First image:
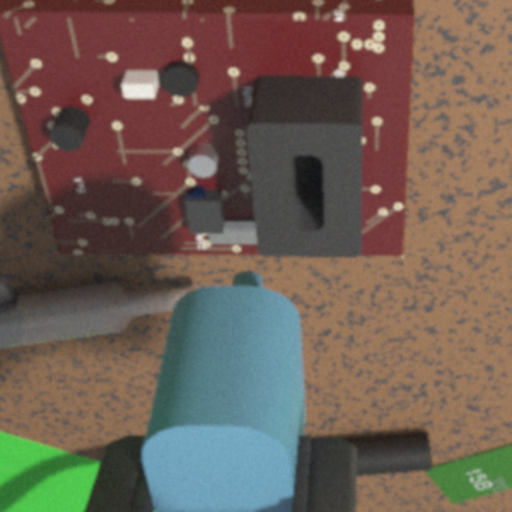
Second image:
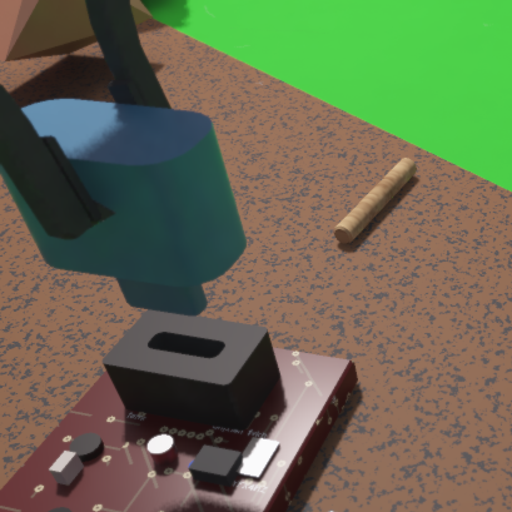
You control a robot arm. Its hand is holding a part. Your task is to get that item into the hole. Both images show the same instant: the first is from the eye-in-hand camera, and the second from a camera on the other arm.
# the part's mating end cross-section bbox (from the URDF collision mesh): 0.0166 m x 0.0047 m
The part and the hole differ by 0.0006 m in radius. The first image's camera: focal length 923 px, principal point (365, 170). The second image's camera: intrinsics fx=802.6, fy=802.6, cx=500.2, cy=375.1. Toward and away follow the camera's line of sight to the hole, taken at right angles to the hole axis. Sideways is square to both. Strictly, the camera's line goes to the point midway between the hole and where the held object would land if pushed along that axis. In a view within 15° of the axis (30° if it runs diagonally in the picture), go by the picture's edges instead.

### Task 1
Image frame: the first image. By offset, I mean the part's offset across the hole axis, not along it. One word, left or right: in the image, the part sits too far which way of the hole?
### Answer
left

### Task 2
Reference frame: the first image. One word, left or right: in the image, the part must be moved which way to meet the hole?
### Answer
right
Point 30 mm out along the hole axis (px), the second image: (142, 231)
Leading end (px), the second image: (168, 304)
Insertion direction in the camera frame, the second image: [0.02, 0.72, 0.69]
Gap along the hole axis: 20 mm
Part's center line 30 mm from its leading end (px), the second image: (113, 168)
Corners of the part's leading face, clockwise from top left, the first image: (233, 271), (261, 271), (267, 336), (241, 336)
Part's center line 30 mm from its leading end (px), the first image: (230, 462)
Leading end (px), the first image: (250, 304)
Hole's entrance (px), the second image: (186, 344)
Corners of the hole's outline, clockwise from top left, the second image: (158, 330), (228, 342), (215, 359), (143, 347)
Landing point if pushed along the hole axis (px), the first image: (261, 224)

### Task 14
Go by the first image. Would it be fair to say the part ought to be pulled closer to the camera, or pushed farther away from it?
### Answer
pulled

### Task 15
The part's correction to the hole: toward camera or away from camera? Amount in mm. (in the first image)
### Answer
Toward camera, 8 mm.
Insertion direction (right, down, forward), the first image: [0.00, -0.64, 0.77]
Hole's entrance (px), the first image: (307, 194)
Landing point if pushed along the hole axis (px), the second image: (196, 376)
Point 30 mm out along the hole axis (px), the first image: (297, 323)
